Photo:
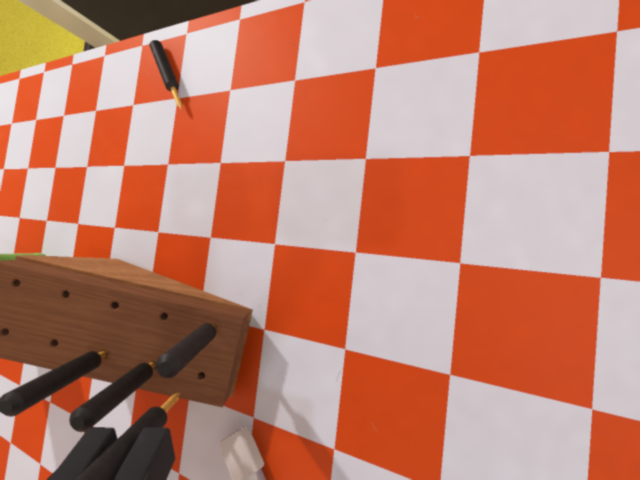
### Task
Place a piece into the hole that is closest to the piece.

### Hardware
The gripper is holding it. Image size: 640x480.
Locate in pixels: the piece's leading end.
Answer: (179, 393)
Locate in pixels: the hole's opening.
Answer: (201, 376)
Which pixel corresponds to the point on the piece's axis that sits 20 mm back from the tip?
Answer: (155, 418)
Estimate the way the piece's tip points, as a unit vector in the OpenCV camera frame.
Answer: [-0.01, 0.02, 1.00]
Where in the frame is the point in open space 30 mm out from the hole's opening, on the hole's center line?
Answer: (173, 409)
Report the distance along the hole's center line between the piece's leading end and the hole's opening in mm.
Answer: 18.6 mm
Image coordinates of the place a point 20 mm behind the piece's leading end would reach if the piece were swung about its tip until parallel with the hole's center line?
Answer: (155, 419)
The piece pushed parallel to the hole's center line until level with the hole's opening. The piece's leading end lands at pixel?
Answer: (196, 374)
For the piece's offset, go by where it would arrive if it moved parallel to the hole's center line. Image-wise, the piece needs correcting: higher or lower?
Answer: Lower
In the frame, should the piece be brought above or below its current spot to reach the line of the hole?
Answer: Below
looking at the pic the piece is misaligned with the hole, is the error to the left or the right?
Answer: to the left
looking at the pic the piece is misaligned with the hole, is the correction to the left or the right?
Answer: to the right
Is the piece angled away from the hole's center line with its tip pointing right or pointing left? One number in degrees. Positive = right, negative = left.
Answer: 0
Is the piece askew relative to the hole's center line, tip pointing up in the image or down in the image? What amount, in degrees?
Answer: 1° down
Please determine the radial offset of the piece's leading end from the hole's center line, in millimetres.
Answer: 2.6
